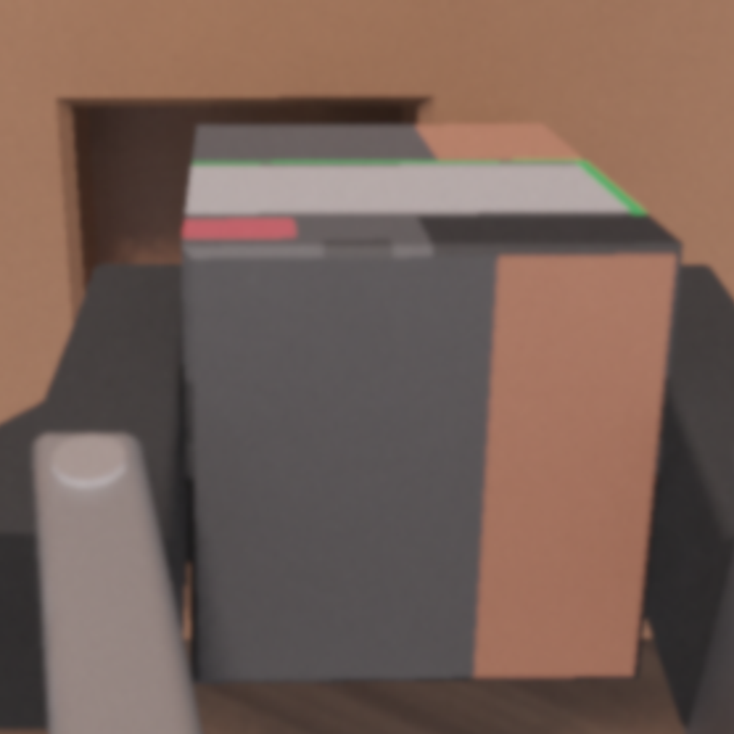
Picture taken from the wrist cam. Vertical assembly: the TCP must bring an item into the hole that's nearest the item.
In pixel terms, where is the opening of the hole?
(246, 268)

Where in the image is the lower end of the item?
(365, 289)

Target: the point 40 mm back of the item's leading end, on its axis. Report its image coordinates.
(412, 440)

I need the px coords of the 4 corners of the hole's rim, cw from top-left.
(70, 110), (420, 109), (402, 408), (90, 409)

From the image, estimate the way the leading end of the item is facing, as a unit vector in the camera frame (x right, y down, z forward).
[-0.02, -0.34, 0.94]

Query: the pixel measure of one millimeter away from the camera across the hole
8.7

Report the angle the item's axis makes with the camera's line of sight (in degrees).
17.2°

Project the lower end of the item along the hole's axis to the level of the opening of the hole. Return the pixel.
(361, 266)

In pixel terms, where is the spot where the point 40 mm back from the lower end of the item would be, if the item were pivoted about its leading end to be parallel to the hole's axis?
(403, 522)

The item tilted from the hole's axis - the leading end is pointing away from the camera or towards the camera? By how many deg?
away, 10.0°

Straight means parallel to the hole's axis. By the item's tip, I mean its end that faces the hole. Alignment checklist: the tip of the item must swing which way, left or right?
right

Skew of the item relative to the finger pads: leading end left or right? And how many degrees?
left, 0.9°

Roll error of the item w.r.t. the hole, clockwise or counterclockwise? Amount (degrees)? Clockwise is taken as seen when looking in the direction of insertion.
0.0°
